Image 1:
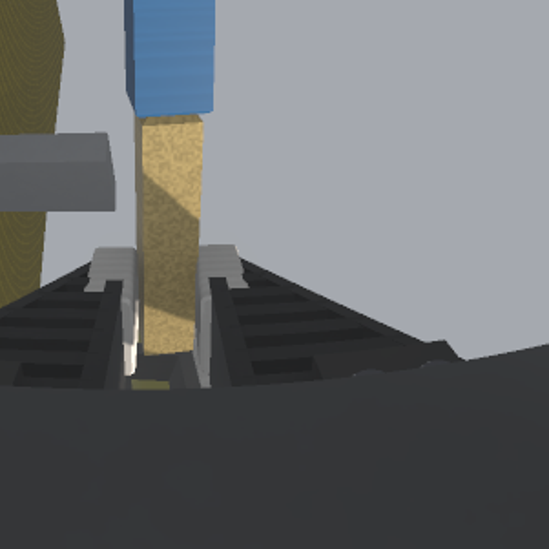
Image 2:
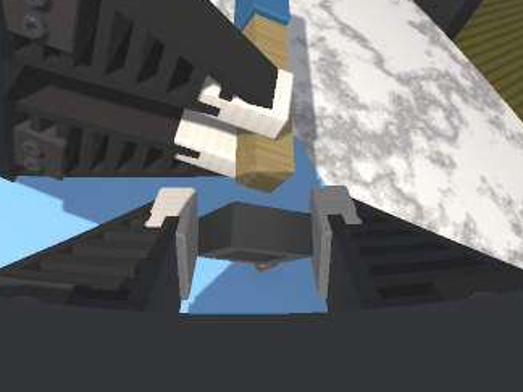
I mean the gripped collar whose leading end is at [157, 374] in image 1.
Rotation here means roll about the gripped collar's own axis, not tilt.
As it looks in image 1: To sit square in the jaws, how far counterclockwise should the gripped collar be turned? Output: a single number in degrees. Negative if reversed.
-28
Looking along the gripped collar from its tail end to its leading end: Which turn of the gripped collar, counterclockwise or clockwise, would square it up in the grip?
counterclockwise
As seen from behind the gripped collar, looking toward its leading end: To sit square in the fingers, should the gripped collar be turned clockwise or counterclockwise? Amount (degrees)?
counterclockwise, 28°
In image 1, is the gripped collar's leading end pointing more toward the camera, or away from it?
toward
